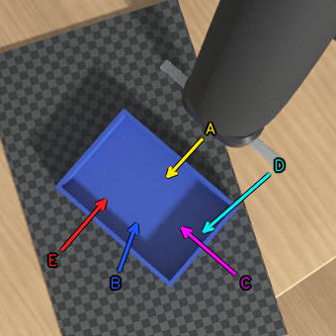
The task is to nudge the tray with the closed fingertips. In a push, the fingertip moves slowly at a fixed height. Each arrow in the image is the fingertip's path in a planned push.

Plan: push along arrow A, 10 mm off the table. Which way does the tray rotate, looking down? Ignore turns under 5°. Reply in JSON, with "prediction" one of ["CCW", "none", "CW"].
{"prediction": "none"}
